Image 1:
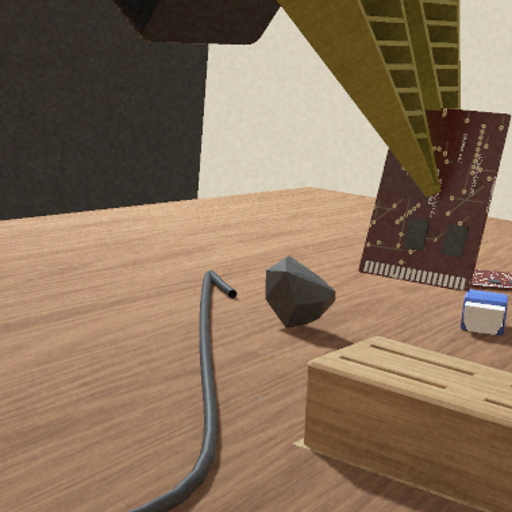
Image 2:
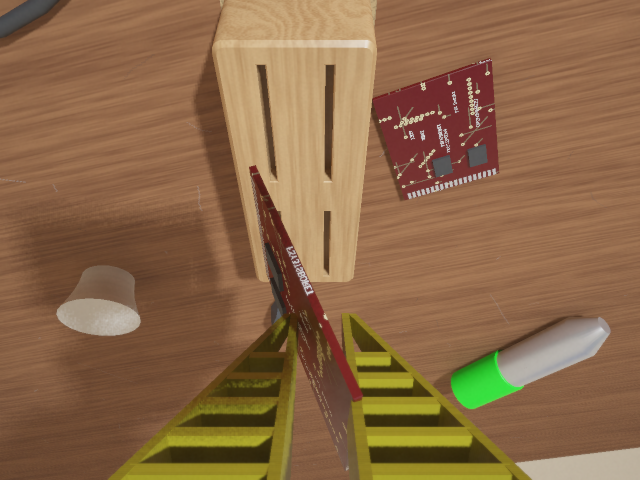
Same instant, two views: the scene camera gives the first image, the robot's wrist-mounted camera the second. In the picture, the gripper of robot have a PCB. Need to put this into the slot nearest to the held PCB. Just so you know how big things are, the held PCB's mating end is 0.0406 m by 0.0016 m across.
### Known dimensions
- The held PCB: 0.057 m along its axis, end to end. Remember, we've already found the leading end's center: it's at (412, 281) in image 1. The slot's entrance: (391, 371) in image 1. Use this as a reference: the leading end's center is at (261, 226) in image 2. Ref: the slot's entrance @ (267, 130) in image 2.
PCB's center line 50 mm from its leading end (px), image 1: (449, 129)
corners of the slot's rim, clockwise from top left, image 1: (338, 357), (343, 355), (447, 386), (443, 388)
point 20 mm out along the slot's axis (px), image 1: (396, 312)
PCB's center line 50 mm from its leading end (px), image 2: (338, 407)
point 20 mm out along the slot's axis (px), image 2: (262, 180)
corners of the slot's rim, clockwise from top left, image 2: (256, 66), (265, 66), (277, 181), (270, 181)
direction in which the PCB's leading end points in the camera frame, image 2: [-0.37, -0.71, 0.60]
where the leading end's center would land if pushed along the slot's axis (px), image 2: (269, 144)
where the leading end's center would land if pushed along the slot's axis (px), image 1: (404, 375)
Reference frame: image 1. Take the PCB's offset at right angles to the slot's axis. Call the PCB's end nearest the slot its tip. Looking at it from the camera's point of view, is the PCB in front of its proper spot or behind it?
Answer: front
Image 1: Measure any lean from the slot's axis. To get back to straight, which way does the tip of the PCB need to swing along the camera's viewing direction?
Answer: Away from the camera
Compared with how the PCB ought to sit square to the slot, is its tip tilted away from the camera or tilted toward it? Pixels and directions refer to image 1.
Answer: Toward it
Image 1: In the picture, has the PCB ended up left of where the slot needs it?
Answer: No
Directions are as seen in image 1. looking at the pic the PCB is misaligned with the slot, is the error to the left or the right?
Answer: to the right
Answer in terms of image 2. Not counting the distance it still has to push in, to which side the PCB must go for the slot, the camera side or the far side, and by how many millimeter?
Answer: To the camera side, 4.9 mm.
